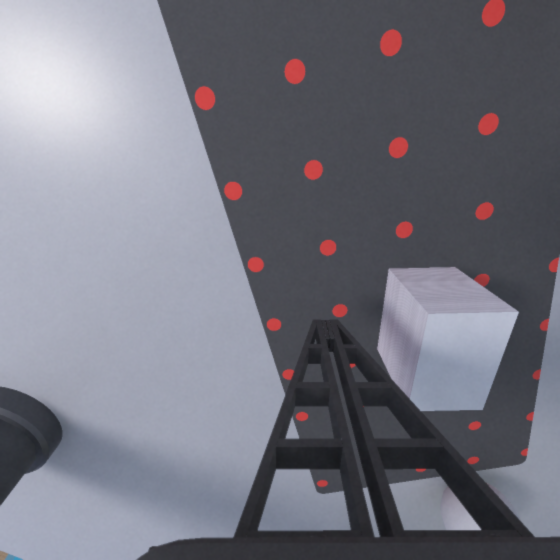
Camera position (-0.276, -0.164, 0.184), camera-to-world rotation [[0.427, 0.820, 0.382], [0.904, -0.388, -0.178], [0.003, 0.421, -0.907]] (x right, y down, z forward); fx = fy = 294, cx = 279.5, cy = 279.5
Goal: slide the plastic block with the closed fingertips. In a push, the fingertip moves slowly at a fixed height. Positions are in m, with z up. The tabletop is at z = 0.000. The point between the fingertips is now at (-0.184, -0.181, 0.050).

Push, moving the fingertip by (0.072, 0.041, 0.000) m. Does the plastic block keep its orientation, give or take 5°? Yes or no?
No

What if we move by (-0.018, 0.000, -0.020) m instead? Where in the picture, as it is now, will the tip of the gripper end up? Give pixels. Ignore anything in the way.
(308, 284)

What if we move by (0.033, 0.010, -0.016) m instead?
(355, 346)
